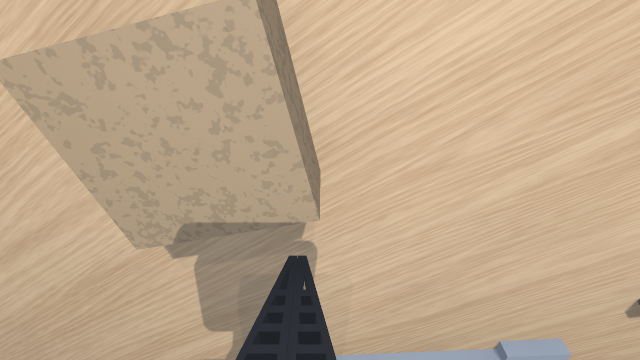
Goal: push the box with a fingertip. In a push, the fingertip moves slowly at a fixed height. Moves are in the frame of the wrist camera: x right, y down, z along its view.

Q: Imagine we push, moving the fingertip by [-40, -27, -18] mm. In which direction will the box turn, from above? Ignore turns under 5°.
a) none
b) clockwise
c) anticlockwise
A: b

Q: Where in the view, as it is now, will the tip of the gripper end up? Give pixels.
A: [180, 198]

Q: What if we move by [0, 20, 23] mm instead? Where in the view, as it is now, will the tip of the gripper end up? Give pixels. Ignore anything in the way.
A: [301, 290]

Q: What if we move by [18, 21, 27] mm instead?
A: [338, 287]

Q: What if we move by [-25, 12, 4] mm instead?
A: [240, 288]
